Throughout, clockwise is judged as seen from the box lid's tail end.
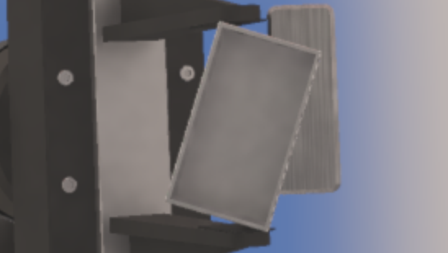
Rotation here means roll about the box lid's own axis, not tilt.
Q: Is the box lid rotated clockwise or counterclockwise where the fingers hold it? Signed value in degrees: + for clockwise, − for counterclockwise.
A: -19
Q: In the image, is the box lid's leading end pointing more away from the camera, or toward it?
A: Toward
